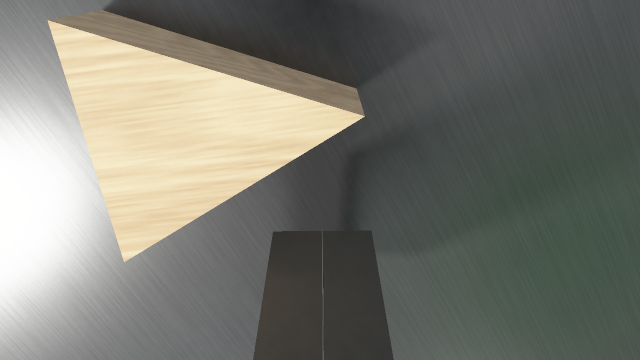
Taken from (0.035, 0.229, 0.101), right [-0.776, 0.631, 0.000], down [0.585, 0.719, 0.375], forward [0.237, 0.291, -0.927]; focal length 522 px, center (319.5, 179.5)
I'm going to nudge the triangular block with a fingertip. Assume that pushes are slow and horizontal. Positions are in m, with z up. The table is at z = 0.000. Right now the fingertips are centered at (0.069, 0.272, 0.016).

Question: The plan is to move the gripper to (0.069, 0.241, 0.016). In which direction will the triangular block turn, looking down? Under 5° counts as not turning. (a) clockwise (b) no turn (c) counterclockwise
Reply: b

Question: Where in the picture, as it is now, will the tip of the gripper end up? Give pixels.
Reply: (210, 161)
